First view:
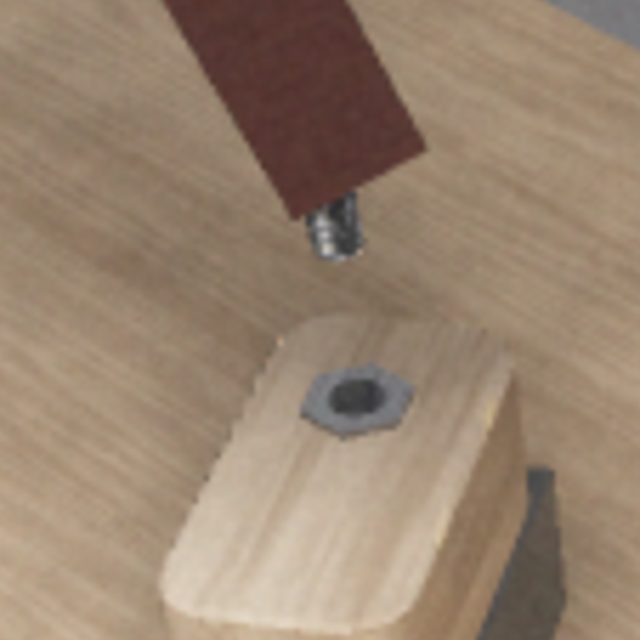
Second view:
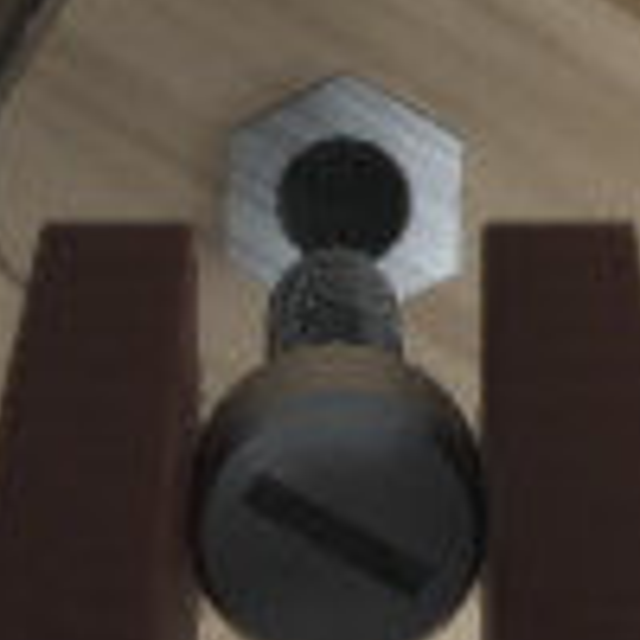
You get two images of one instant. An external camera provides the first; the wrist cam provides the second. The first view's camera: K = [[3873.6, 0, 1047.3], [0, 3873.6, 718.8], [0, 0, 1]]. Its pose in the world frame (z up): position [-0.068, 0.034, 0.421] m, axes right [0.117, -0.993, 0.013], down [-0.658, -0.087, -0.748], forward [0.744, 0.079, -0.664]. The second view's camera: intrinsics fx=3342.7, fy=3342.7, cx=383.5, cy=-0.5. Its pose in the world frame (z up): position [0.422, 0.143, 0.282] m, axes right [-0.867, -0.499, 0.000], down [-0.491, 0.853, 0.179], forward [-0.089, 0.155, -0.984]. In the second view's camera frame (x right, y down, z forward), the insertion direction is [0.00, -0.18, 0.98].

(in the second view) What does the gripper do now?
Tilt the held screw's rear end 3° toward the top of the picture, pivoting on its tip. Then push it straight in.
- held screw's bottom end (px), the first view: (338, 247)
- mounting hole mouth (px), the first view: (357, 397)
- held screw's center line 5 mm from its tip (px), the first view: (333, 220)
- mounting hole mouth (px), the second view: (343, 202)
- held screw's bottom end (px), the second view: (333, 308)
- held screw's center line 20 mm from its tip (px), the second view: (335, 426)
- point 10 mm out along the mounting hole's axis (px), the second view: (341, 239)
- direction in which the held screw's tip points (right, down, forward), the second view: [-0.02, -0.23, 0.97]
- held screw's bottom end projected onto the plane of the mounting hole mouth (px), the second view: (339, 199)
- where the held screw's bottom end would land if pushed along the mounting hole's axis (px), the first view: (358, 396)
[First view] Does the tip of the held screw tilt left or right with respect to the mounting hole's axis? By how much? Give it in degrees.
3° right
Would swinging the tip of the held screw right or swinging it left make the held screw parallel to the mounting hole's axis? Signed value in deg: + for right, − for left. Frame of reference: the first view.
-3
